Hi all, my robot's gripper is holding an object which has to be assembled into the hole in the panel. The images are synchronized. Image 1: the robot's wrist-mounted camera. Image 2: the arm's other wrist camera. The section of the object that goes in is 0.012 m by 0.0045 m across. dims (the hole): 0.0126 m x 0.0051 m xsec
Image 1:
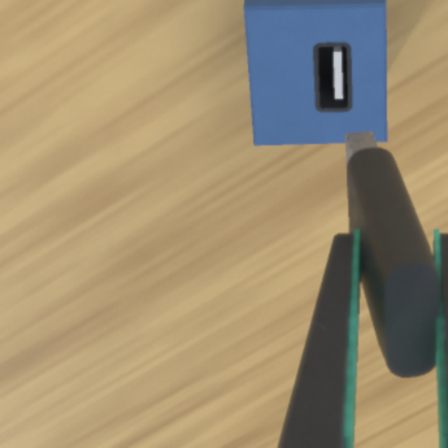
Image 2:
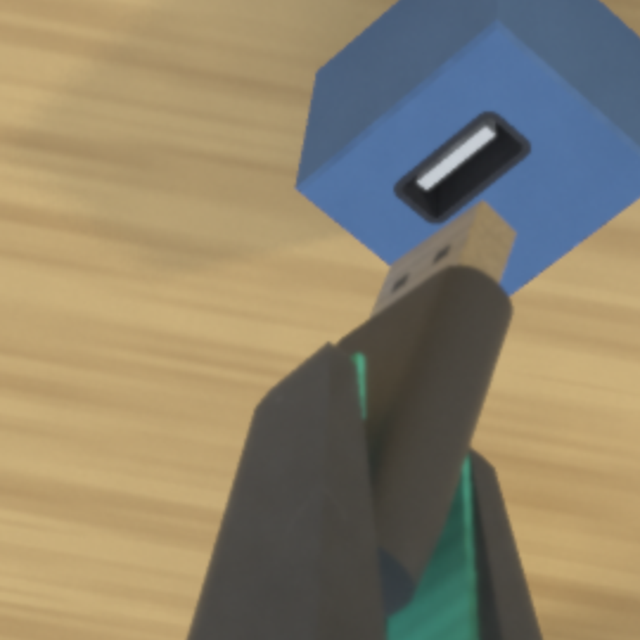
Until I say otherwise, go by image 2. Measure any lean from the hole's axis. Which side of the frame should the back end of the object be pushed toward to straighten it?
Right

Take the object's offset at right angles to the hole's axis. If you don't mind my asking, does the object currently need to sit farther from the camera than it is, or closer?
farther

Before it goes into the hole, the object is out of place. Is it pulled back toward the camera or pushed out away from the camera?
Pulled back
